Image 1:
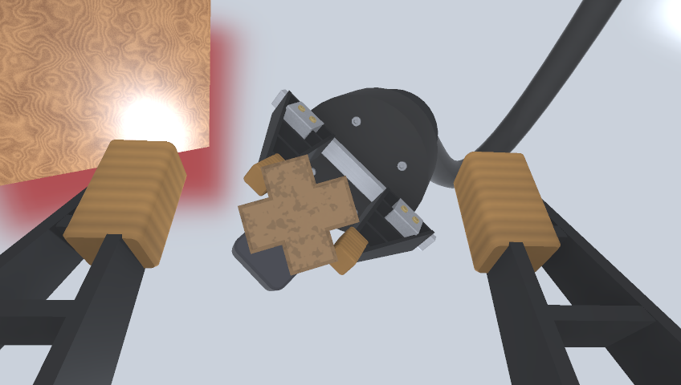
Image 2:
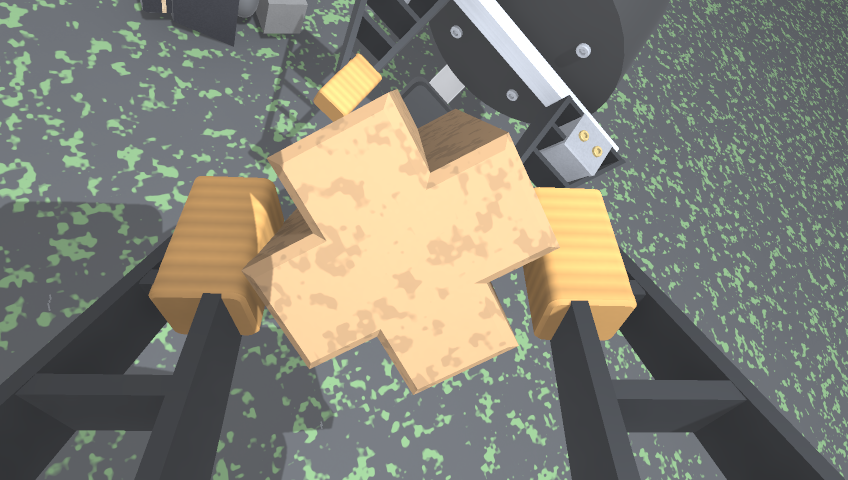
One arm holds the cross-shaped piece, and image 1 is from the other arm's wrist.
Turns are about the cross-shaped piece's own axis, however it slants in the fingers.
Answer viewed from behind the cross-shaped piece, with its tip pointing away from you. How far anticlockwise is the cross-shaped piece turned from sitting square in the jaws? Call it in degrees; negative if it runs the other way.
30

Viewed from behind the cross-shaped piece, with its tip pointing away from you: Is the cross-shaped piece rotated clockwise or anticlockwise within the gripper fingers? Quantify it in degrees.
Anticlockwise, 30 deg

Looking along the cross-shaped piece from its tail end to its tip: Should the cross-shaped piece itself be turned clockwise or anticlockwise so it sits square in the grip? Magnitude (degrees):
Clockwise, 30 deg
